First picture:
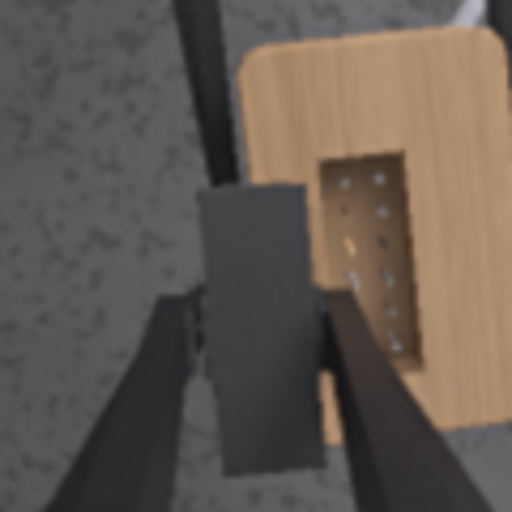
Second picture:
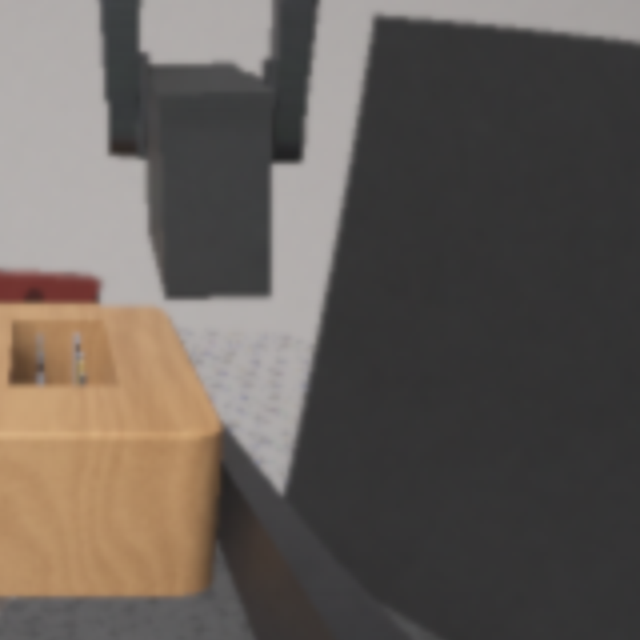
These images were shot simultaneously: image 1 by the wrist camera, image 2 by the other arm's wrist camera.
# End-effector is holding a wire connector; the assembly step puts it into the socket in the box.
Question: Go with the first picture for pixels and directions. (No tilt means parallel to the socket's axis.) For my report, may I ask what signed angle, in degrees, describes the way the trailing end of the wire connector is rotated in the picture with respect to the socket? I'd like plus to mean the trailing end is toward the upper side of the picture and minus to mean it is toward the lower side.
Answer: +5.2°

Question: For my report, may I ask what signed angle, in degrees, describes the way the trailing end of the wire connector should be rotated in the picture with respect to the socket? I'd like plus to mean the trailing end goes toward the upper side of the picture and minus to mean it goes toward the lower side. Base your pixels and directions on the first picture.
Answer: -5.2°

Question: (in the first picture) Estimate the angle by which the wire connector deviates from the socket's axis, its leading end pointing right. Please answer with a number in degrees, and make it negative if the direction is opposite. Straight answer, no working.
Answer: -2.6

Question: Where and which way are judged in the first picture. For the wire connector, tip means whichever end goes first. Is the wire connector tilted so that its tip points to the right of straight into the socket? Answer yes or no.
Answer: no

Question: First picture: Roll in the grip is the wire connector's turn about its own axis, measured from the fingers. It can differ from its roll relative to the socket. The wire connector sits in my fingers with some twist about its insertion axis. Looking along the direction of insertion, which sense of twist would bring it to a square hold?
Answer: Clockwise

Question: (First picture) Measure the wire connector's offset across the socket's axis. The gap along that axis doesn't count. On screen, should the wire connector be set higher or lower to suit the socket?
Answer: higher

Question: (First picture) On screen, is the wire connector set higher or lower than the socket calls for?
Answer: lower

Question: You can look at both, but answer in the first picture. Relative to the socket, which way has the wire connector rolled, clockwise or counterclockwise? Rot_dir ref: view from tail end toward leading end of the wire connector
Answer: clockwise
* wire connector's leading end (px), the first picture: (251, 305)
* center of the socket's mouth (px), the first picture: (372, 268)
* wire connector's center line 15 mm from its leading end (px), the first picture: (257, 319)
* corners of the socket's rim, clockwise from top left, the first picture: (316, 159), (404, 149), (424, 372), (340, 382)
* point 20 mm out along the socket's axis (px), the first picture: (387, 294)
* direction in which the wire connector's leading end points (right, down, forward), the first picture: [-0.07, -0.10, 0.99]
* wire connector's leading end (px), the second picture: (203, 261)
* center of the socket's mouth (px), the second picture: (60, 348)
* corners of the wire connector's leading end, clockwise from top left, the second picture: (147, 232), (234, 229), (271, 297), (164, 301)
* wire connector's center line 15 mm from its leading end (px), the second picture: (201, 163)
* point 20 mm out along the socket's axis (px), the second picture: (61, 217)
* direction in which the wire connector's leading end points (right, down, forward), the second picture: [0.06, 0.92, 0.38]
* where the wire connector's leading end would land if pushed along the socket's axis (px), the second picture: (200, 347)
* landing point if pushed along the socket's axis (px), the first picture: (249, 287)

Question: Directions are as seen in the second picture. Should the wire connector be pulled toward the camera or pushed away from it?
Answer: pulled

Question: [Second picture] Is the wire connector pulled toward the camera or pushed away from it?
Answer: pushed
